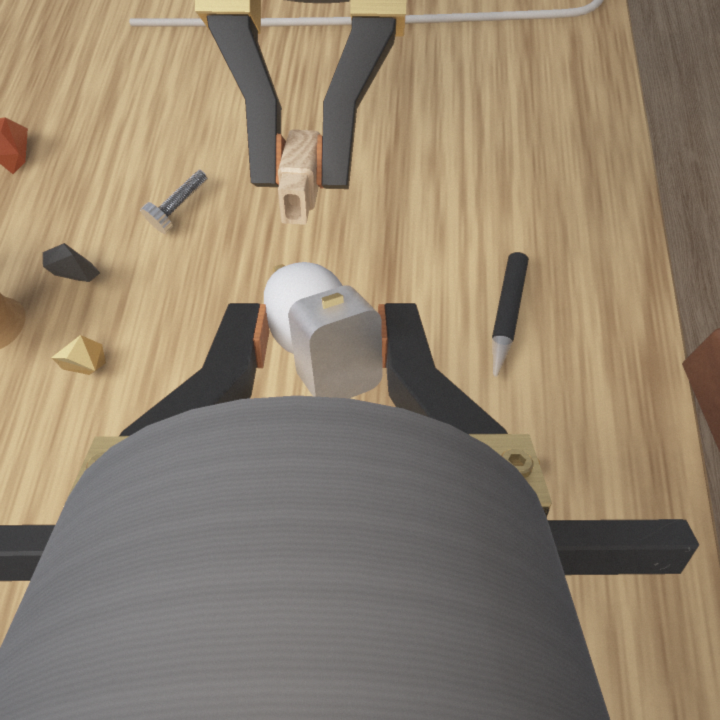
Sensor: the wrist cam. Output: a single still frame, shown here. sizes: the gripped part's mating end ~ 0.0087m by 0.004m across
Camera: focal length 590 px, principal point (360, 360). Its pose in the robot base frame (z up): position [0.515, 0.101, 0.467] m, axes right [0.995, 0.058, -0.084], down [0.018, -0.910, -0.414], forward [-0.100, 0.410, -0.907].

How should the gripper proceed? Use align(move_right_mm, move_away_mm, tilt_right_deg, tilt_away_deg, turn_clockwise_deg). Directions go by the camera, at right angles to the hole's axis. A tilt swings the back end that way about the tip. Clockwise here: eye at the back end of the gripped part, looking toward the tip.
align(-1.1, -3.7, -27, 23, 1)

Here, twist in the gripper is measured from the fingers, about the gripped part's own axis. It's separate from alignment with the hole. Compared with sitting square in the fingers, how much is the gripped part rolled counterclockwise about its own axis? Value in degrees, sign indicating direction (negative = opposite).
4

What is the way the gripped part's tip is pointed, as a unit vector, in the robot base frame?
[-0.54, 0.76, -0.37]

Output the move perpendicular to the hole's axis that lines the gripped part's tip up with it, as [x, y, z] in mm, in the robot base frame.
[0.2, 0.9, 3.7]

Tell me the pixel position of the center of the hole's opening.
(292, 207)

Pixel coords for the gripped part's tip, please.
(280, 277)

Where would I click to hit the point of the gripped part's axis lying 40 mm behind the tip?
(340, 351)

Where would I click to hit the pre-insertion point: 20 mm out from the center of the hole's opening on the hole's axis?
(282, 249)

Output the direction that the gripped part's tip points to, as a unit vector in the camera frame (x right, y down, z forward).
[-0.46, -0.55, 0.70]

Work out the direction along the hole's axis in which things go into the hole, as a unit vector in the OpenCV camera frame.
[0.08, -0.78, 0.62]

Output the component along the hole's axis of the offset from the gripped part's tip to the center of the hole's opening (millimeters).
28 mm

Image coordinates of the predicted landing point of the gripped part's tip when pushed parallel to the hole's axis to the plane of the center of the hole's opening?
(293, 217)

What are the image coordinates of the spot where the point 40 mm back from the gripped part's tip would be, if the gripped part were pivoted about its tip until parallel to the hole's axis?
(254, 389)
